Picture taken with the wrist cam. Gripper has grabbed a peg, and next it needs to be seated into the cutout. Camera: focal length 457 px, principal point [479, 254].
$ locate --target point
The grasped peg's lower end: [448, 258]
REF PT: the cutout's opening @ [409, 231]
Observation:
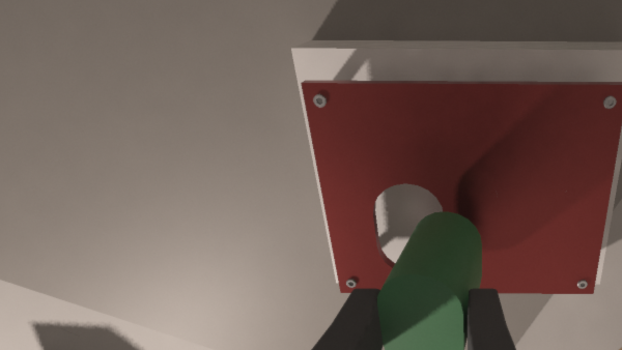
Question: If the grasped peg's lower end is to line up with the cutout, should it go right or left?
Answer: Left
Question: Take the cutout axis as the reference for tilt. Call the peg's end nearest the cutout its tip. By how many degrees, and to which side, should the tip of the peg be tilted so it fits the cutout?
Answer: 7.9° to the left
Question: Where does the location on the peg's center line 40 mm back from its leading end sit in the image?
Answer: [421, 327]
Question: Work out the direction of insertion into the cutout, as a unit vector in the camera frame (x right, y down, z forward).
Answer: [0.00, -0.52, 0.85]
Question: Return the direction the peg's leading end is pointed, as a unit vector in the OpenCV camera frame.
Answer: [0.14, -0.51, 0.85]
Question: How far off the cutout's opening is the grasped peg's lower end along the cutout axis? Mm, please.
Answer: 12 mm
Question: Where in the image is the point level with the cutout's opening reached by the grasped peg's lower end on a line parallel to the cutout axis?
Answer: [449, 241]
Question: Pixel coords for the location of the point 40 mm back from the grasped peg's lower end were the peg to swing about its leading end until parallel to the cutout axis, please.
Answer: [440, 329]
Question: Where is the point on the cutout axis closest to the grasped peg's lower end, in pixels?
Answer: [405, 247]
